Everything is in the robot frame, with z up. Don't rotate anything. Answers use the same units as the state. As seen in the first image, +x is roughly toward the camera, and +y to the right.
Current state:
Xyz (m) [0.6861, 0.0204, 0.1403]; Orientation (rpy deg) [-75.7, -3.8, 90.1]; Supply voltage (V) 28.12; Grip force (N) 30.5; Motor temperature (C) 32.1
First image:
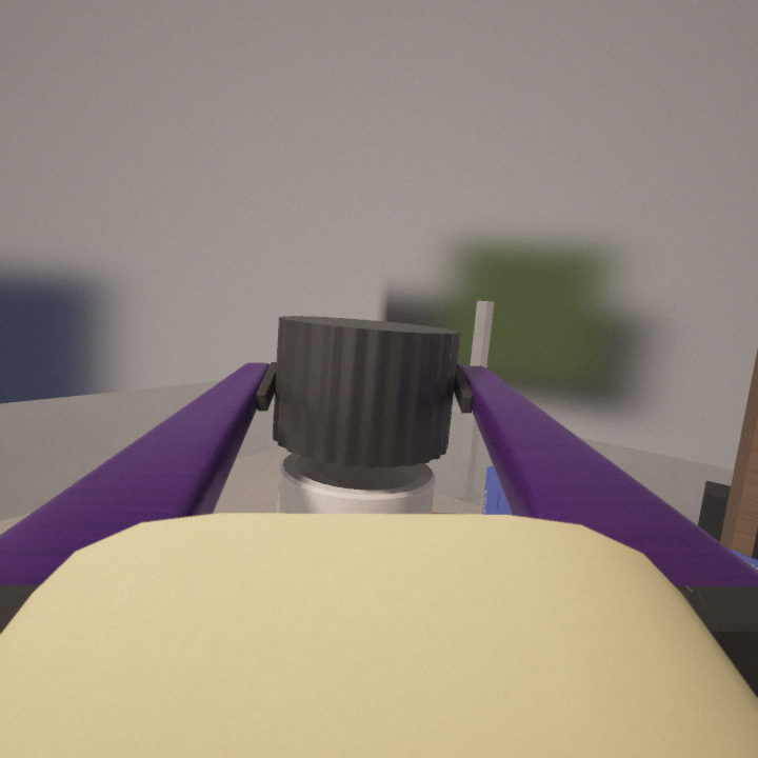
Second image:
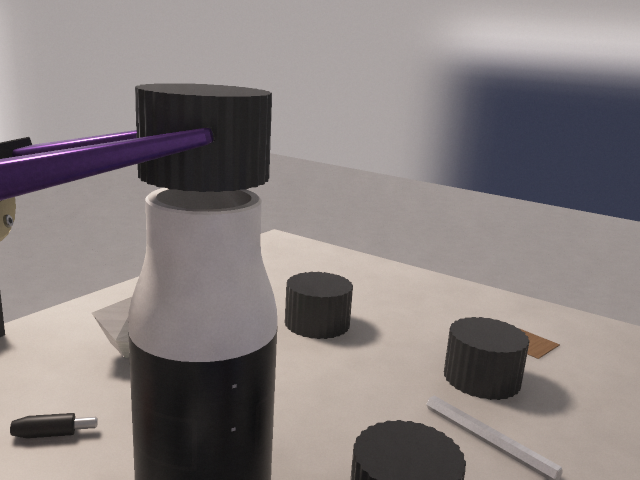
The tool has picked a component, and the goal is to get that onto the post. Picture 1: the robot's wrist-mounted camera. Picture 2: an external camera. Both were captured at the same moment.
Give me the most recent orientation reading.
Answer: [-75.7, -3.8, 90.1]
